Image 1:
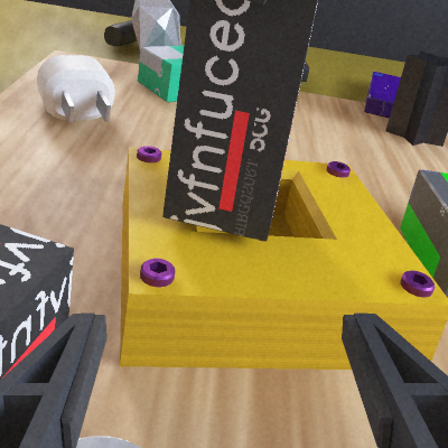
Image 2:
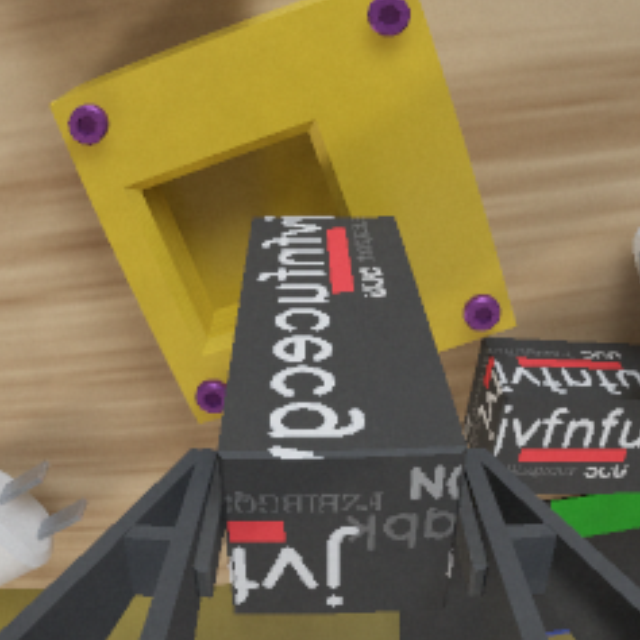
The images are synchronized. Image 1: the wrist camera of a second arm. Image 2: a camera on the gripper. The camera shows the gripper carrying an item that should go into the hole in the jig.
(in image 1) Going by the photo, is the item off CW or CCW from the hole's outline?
It's off 19° CW.
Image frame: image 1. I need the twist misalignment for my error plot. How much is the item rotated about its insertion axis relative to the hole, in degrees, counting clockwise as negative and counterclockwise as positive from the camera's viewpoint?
-19°
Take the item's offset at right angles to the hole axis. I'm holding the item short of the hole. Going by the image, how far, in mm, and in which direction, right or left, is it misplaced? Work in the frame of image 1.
6.3 mm, left
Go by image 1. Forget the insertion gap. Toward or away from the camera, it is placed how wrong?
Too much toward the camera
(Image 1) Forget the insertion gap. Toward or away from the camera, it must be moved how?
Away from the camera
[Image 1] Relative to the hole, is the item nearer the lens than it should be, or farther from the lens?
Nearer
